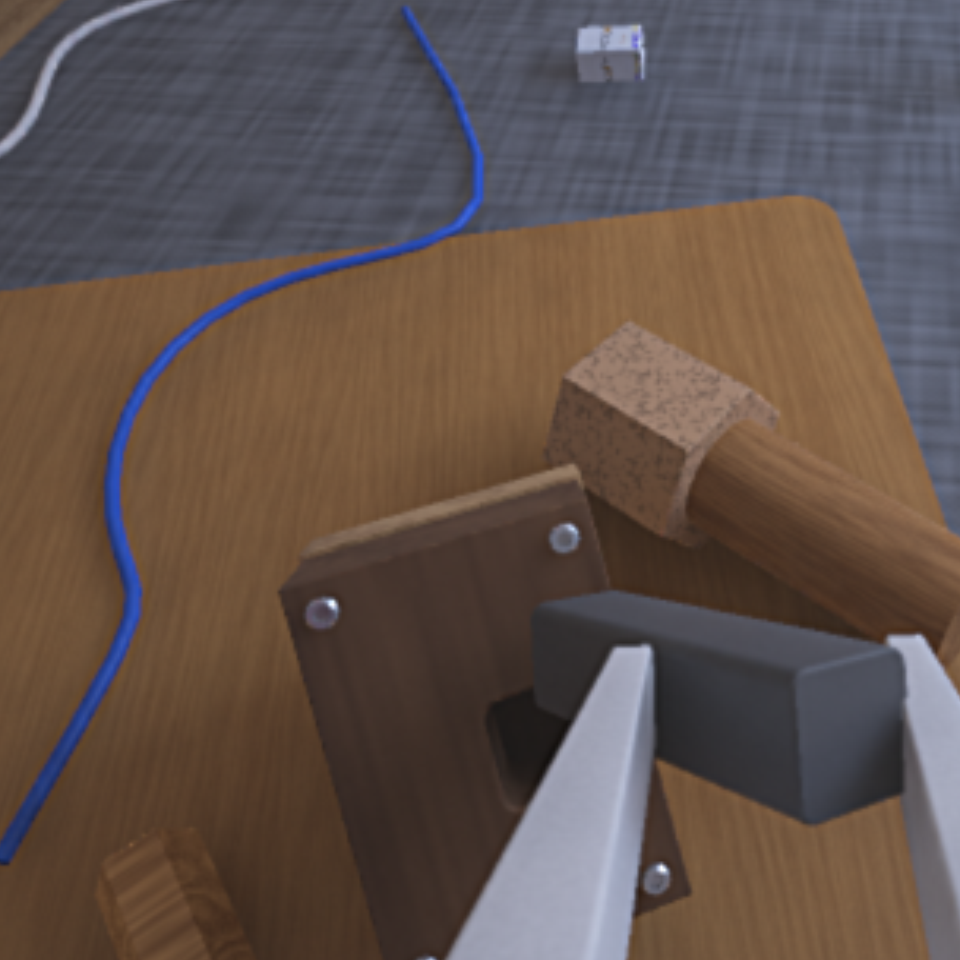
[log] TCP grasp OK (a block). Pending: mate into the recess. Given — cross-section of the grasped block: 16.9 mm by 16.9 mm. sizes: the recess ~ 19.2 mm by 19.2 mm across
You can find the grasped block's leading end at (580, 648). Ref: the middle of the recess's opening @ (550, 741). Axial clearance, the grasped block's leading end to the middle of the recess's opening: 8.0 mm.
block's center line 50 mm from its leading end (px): (747, 699)
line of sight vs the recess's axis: 20.1 degrees
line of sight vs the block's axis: 26.8 degrees
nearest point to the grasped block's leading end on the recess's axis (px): (553, 759)
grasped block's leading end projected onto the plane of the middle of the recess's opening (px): (576, 635)
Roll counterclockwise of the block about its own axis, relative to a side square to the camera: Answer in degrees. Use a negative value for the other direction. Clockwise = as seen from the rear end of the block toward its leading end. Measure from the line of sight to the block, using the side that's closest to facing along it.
25.5
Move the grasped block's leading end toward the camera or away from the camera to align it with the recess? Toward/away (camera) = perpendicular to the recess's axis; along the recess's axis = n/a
away
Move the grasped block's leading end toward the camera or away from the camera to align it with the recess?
away
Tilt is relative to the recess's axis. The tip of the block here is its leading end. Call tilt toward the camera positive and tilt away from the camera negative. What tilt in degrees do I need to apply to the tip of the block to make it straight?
+1.8°
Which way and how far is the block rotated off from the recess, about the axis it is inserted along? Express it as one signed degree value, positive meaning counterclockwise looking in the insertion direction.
-12.8°
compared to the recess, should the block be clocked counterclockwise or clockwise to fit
counterclockwise
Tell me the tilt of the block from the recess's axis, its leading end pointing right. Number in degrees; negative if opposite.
-21.7
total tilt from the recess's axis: 21.8 degrees
